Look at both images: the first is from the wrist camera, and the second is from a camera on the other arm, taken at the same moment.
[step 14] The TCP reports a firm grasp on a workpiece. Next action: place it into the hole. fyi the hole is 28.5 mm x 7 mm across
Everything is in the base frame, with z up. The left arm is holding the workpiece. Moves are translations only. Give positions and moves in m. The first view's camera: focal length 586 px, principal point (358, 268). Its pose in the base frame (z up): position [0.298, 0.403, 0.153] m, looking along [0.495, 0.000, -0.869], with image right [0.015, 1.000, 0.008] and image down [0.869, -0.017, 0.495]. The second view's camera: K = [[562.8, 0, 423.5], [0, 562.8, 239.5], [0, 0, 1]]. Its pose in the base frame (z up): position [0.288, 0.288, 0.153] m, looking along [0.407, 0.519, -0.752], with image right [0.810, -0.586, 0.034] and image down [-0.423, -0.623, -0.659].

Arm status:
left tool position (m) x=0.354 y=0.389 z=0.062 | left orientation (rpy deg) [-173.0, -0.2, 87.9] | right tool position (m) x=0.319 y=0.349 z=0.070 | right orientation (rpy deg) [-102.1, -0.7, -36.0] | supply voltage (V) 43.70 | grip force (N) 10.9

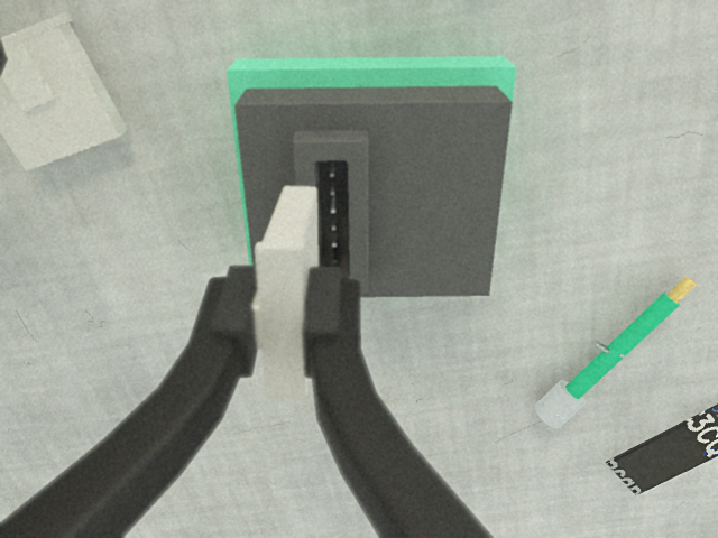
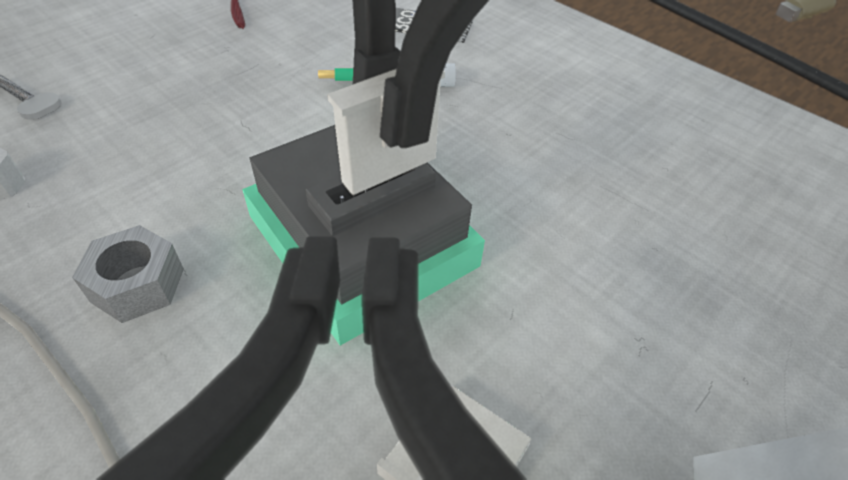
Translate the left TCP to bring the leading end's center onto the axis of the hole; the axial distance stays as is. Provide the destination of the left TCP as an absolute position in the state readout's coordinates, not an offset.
x=0.352 y=0.395 z=0.062
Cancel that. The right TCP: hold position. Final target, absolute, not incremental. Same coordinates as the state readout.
x=0.319 y=0.349 z=0.070
